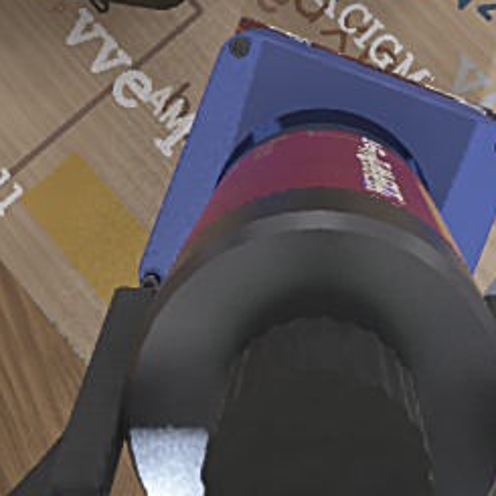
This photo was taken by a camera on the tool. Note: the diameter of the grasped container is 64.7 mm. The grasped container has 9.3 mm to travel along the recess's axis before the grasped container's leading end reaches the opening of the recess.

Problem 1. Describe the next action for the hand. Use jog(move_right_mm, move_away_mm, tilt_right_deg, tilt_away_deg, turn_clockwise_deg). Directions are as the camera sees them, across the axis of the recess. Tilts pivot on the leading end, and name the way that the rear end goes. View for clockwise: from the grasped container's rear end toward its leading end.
jog(-0.1, -0.6, 0, 0, 0)
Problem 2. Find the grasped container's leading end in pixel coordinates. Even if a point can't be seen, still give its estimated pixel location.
(321, 234)
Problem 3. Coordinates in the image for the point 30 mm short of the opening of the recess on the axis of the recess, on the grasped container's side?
(320, 269)
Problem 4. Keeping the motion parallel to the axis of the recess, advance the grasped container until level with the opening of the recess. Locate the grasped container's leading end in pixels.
(321, 221)
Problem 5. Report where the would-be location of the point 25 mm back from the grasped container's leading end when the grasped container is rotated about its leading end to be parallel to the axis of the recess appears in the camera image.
(320, 281)
